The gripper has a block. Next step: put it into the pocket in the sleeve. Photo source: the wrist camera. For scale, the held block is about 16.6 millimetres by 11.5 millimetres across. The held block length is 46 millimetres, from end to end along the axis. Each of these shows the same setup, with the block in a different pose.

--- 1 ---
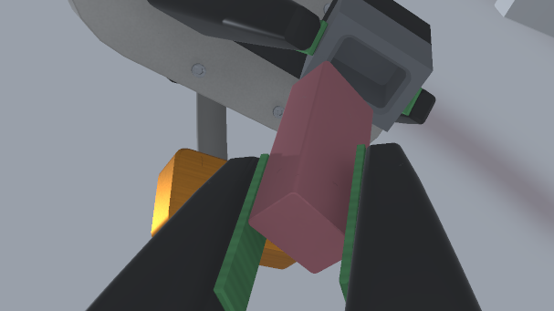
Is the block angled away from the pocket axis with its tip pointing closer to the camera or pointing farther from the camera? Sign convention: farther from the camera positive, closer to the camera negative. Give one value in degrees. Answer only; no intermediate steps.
-0.4

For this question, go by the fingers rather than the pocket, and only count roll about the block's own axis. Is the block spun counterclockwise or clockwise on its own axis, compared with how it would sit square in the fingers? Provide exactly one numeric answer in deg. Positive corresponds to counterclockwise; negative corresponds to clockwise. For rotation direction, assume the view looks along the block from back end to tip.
30.1

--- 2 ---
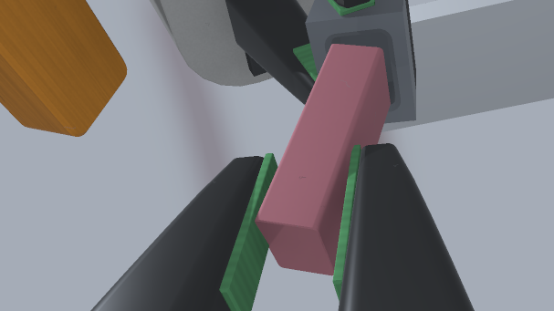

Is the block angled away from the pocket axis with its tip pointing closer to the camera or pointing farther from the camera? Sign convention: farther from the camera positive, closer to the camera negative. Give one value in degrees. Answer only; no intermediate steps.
-18.9

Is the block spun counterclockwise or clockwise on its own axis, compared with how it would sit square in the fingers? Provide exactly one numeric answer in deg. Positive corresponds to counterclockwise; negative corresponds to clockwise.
-2.6
